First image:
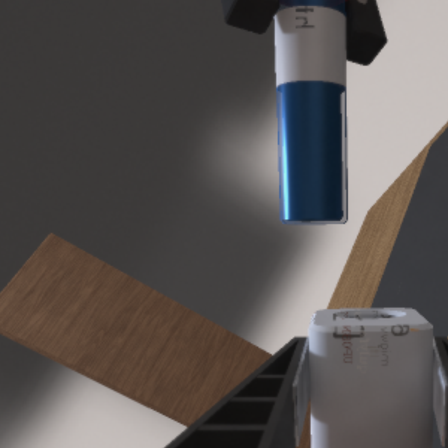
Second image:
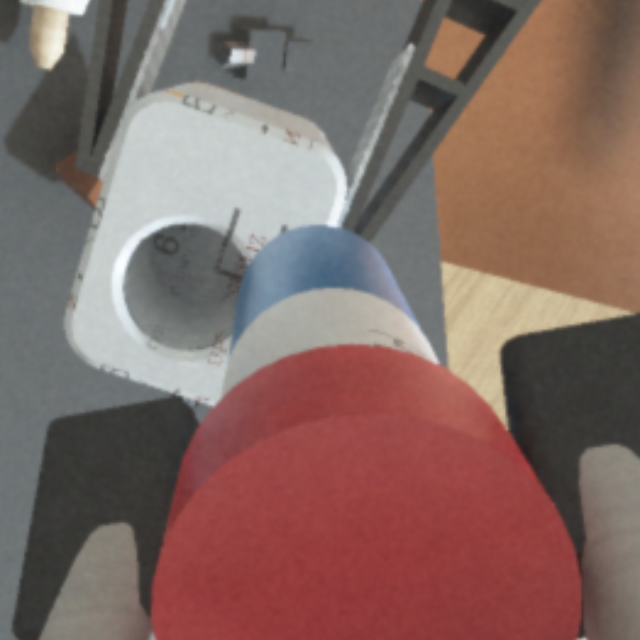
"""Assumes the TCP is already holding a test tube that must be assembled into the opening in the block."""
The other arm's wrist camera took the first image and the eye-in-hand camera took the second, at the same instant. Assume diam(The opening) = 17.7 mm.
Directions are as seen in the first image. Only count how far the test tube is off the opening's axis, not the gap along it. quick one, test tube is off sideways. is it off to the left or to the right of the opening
to the left
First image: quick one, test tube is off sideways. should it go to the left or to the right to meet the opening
to the right
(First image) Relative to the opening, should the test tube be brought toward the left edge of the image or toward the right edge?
It should be brought toward the right edge.
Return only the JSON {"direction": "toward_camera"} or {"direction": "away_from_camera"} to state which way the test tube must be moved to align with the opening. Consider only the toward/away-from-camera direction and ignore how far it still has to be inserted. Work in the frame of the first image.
{"direction": "away_from_camera"}
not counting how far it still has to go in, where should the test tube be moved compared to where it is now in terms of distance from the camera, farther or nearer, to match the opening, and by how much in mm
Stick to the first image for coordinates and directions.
farther, 9.6 mm
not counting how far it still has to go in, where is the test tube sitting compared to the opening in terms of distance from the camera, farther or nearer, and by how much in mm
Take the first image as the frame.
nearer, 9.6 mm
